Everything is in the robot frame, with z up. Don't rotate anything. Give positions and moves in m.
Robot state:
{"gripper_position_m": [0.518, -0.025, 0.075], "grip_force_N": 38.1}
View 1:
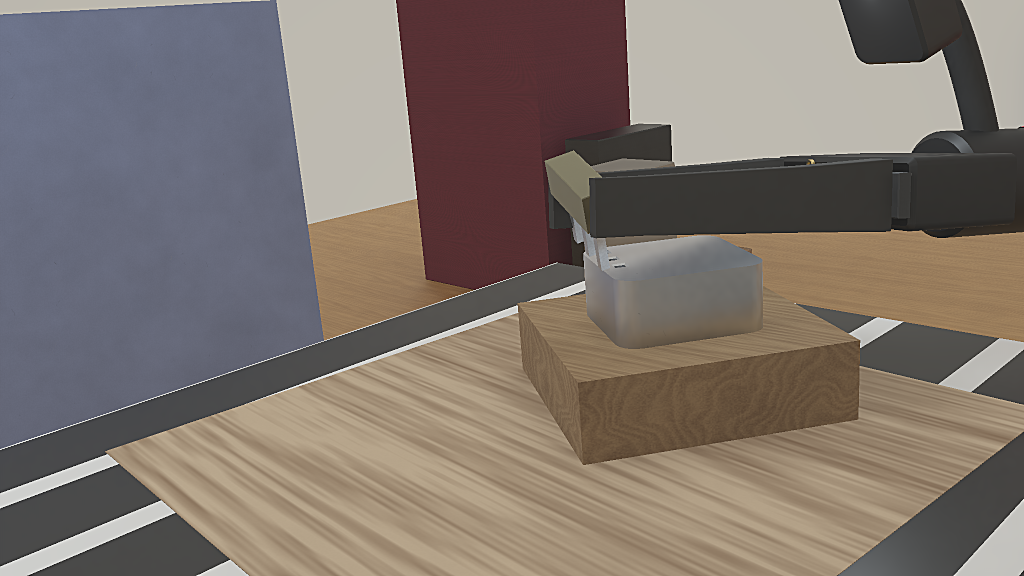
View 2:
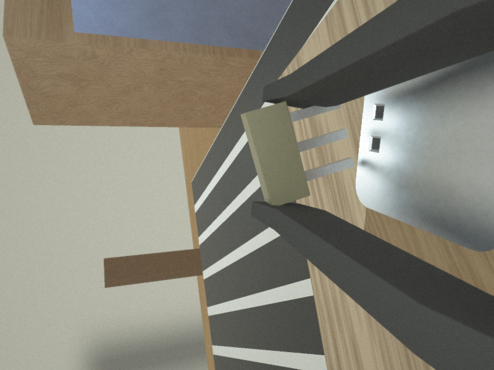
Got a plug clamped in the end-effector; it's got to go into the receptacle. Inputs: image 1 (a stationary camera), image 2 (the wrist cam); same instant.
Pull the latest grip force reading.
38.1 N

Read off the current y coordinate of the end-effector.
-0.025

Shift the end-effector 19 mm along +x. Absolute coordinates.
[0.537, -0.025, 0.075]
